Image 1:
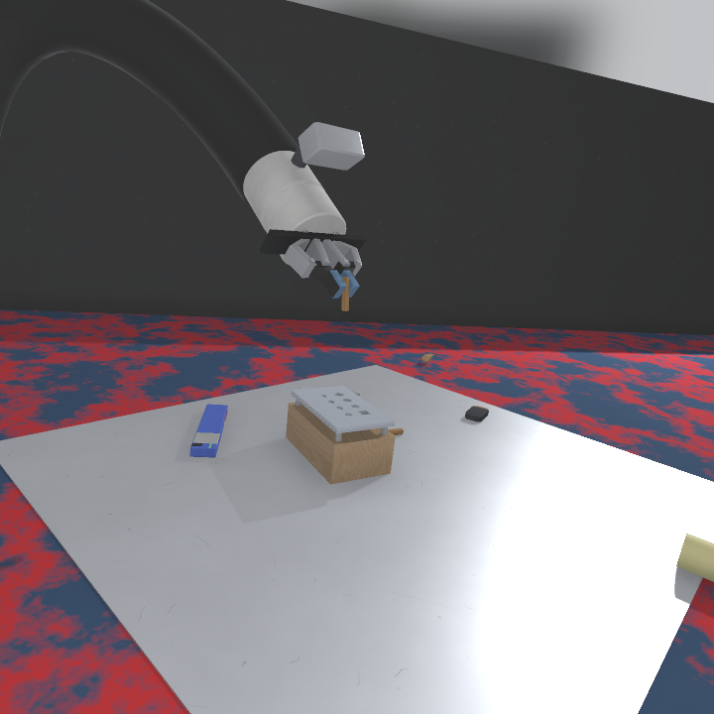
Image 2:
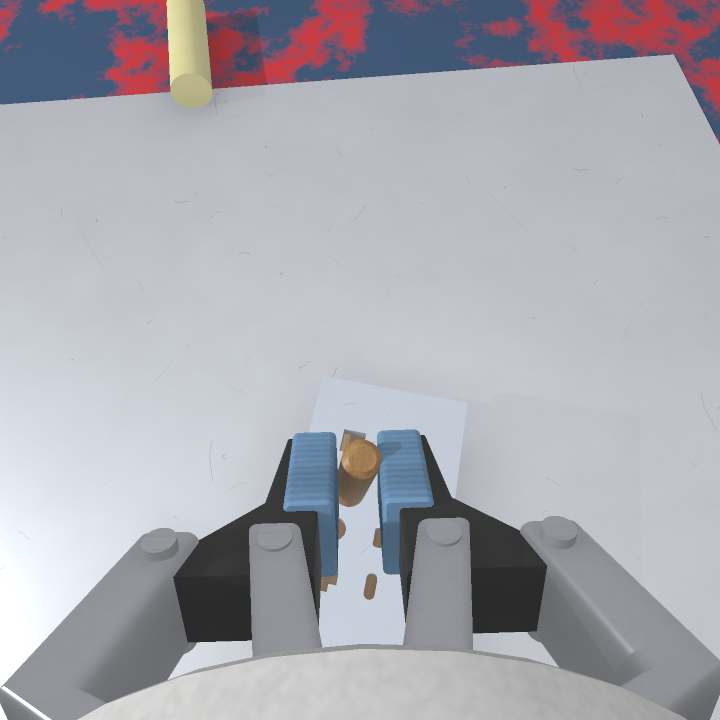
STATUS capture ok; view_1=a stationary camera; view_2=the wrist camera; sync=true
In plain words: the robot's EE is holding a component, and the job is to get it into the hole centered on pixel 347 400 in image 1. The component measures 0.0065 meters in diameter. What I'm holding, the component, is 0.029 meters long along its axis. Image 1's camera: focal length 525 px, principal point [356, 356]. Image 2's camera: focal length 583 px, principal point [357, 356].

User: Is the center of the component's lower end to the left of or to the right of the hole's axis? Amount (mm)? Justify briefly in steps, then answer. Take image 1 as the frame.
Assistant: Bottom at [345, 310], hole at [347, 400]
Gap along the axis ≈ 80.0 mm
Pushed straight in, it lands at [336, 399]
Its miss has a component of 10.5 px to the left
Scale that way ≈ 1.12 px/mm
Offset = 10.5 / 1.12 = 9.4 mm
So: left, 9.4 mm

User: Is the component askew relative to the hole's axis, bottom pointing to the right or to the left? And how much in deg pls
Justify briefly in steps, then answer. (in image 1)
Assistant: Bottom at [345, 310]
20 mm back along its center line: [345, 287]
If it were straight, that would be at [347, 287]
The difference has a component of 2.5 px to the left
At about 1.19 px/mm, that's 2.5 / 1.19 = 2.1 mm
Its rear end leans asin(2.1 / 20) = 6° that way, so its bottom points to the right
So: right, 6°

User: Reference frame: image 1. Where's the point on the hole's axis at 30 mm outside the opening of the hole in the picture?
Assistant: [350, 368]

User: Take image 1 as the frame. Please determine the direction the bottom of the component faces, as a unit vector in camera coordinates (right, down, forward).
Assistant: [0.00, 0.96, 0.29]

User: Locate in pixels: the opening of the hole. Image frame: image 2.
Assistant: [334, 528]

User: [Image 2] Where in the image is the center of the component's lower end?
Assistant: [348, 491]

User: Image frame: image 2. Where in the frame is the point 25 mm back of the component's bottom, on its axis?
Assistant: [360, 462]

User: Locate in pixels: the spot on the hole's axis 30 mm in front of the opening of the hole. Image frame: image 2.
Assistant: [329, 509]

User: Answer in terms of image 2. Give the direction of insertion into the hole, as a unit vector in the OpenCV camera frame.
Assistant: [0.01, 0.44, 0.90]

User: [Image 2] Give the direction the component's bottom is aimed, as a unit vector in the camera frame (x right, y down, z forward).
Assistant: [-0.09, 0.40, 0.91]

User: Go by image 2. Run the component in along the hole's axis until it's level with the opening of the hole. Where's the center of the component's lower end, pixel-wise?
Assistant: [354, 549]
